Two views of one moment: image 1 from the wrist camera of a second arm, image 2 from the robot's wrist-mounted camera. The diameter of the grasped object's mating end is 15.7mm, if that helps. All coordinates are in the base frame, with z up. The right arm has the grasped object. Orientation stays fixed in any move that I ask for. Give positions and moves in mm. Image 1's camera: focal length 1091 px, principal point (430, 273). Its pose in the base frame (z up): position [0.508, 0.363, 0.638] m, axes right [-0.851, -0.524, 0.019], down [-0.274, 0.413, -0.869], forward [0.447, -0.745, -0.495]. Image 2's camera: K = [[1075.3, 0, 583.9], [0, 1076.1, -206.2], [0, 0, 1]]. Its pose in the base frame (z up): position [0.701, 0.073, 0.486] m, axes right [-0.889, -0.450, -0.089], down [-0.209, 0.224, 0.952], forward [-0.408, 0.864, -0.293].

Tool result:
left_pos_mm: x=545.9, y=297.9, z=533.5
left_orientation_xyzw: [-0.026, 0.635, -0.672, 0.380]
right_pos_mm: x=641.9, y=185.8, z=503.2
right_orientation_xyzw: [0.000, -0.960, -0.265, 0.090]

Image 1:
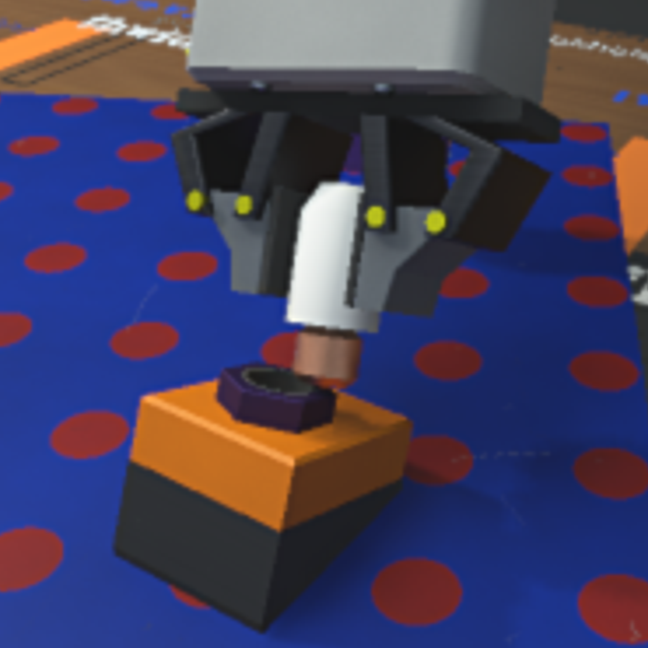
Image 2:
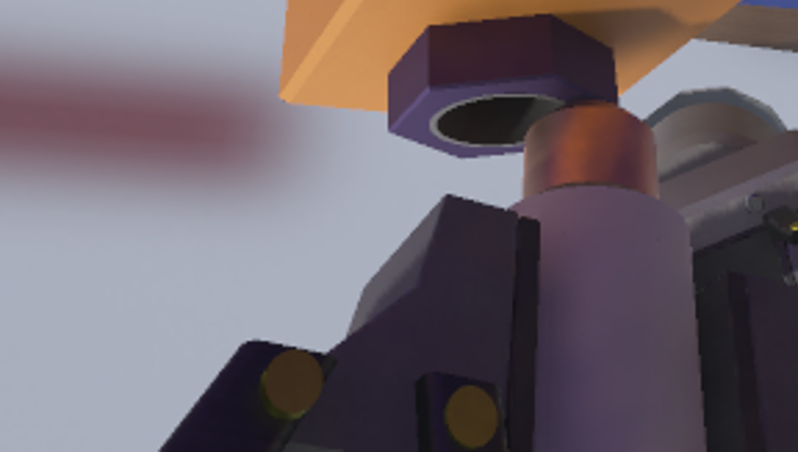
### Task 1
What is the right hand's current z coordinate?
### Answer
503.2

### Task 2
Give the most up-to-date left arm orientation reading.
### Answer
[-0.026, 0.635, -0.672, 0.380]

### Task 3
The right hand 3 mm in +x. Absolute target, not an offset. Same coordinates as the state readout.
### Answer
x=644.9, y=185.8, z=503.2
